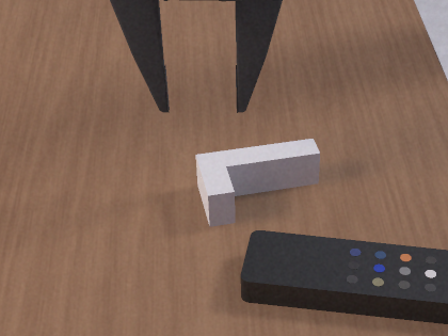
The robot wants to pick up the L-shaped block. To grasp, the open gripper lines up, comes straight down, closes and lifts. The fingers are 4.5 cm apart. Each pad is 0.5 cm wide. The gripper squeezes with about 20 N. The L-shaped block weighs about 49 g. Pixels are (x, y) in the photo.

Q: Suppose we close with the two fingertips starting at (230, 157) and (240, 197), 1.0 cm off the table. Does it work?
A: Yes
